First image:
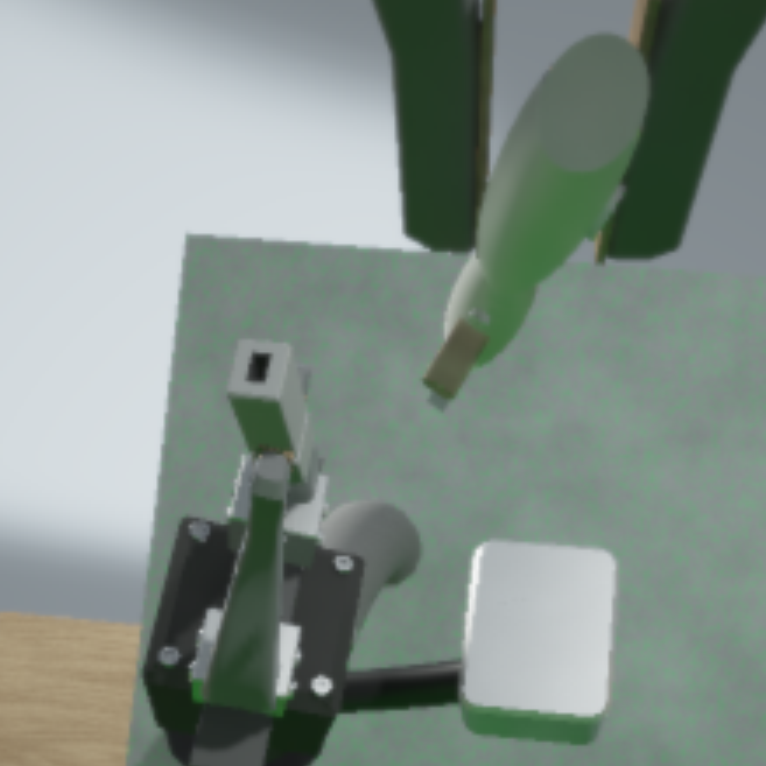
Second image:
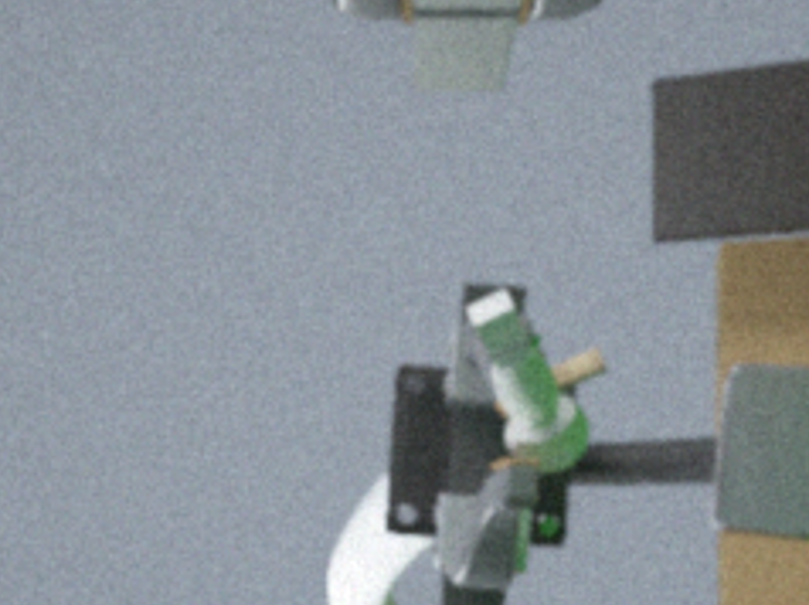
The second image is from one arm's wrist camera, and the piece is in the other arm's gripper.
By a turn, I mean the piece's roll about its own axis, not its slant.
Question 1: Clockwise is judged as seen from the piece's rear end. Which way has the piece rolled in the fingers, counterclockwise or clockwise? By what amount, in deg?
28° clockwise
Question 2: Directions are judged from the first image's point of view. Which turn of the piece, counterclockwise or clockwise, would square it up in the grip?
counterclockwise
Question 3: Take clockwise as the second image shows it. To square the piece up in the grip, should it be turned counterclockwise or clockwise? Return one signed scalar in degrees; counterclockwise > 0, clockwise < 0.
-28
